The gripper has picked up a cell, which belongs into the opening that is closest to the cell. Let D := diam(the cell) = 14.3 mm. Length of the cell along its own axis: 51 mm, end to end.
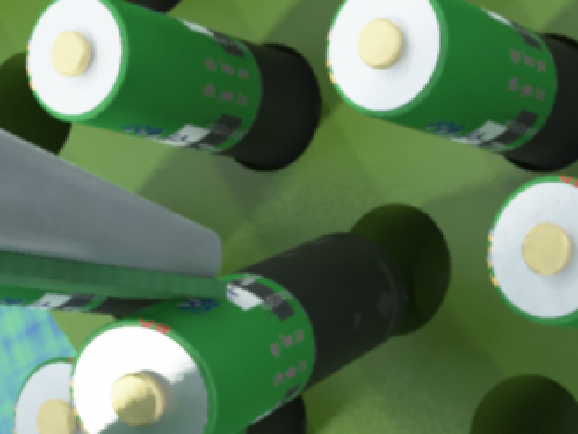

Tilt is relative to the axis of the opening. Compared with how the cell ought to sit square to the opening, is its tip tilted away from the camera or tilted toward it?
Away from the camera
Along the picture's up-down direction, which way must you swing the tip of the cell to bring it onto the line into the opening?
Downward
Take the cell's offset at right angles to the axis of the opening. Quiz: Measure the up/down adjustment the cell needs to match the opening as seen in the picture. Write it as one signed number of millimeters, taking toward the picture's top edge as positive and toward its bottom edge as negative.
+3.3 mm
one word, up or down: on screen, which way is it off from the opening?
down
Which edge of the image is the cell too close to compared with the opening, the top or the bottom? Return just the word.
bottom
